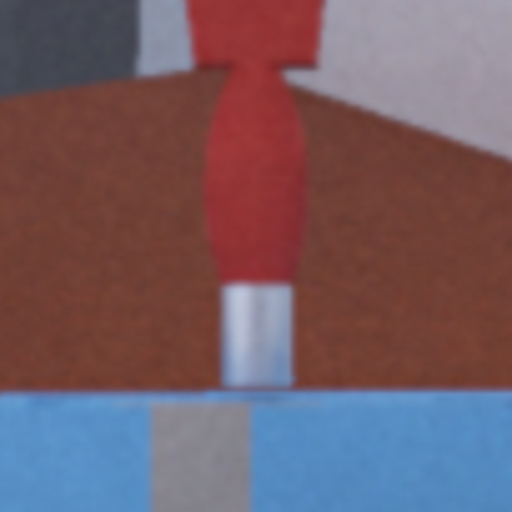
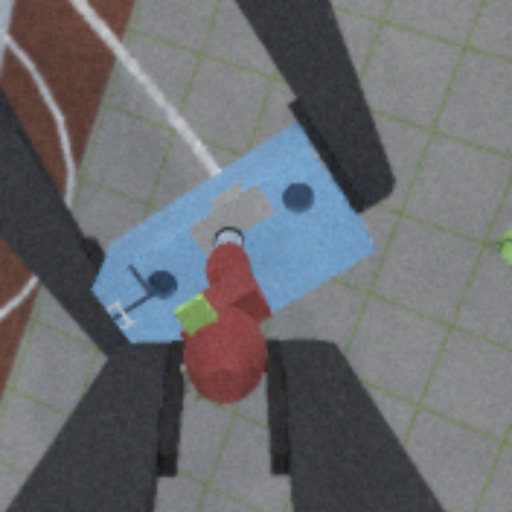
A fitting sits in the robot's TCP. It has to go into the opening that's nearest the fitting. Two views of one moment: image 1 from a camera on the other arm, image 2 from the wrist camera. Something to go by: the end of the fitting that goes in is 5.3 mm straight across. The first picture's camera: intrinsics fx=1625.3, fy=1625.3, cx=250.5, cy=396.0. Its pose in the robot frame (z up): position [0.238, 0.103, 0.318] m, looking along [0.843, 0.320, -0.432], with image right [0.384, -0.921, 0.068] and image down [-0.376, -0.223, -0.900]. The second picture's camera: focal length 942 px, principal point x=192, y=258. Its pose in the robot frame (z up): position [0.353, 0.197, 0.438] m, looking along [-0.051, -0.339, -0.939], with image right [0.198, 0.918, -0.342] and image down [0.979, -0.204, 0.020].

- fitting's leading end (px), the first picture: x=257, y=385
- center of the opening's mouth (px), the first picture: x=258, y=400
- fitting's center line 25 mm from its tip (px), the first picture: x=255, y=55
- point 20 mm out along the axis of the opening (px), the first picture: x=257, y=136
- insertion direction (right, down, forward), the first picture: [0.01, 1.00, 0.04]
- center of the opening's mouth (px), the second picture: x=228, y=242
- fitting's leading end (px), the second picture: x=229, y=244
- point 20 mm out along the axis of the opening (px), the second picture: x=227, y=276
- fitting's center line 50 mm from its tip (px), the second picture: x=225, y=347
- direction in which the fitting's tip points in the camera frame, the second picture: [0.05, -0.31, 0.95]
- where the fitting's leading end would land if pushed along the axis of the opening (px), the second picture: x=229, y=242
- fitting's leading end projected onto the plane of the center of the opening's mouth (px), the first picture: x=257, y=400
